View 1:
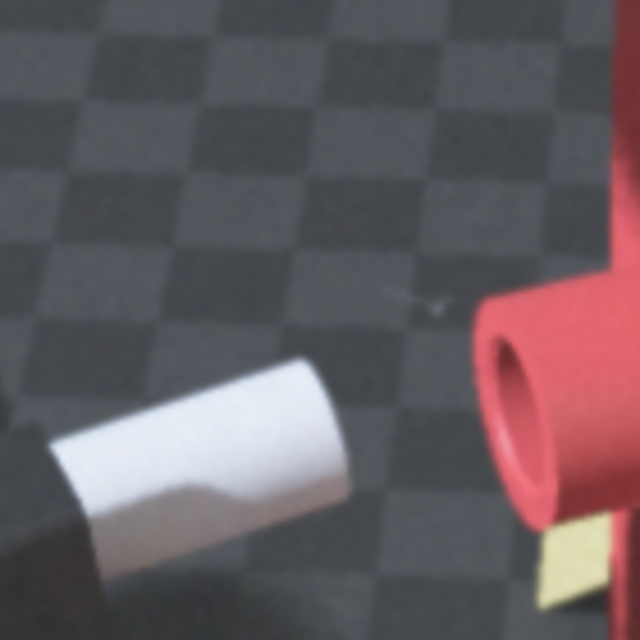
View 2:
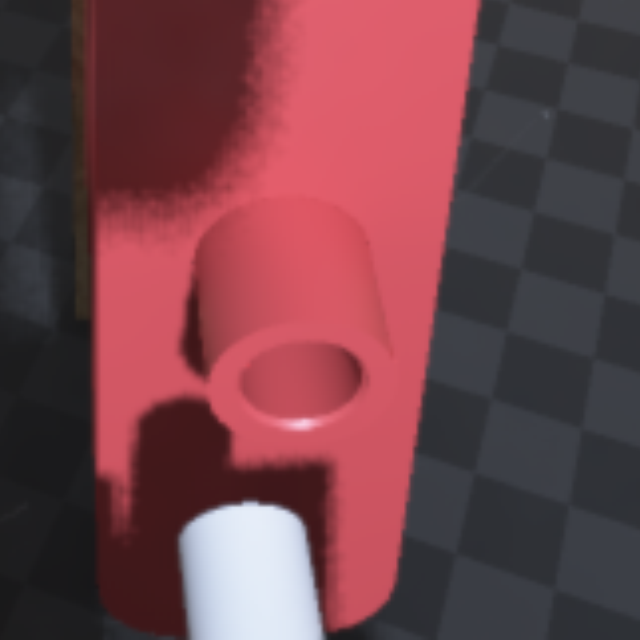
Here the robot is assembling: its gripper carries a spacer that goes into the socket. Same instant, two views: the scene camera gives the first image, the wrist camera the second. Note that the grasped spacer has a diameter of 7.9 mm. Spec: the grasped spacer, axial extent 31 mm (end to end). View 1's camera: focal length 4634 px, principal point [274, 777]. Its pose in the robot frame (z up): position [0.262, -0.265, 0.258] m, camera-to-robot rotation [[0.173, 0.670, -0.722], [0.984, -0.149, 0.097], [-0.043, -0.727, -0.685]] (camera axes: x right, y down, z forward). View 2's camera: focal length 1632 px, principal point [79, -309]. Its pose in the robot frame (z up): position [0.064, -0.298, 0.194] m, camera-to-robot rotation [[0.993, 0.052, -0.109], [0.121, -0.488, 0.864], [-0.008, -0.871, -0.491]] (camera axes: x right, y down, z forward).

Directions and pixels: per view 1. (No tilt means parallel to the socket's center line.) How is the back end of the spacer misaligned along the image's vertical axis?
Tilted down

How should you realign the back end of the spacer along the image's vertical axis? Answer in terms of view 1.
Tilt it up

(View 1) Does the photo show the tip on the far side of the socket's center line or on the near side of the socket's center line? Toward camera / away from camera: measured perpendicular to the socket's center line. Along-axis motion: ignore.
far side
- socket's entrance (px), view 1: [515, 415]
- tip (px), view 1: [322, 430]
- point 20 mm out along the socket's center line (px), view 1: [163, 499]
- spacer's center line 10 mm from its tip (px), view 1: [151, 487]
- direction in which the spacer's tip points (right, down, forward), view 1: [0.93, -0.32, 0.17]
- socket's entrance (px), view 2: [302, 385]
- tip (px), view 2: [242, 539]
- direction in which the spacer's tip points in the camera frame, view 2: [-0.06, -0.56, 0.83]
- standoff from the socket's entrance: 9.5 mm
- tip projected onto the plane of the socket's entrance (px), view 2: [227, 407]
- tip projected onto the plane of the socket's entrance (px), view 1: [484, 391]

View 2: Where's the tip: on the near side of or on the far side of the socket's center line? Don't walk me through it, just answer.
far side

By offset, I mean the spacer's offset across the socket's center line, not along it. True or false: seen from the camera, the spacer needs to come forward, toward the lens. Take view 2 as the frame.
True
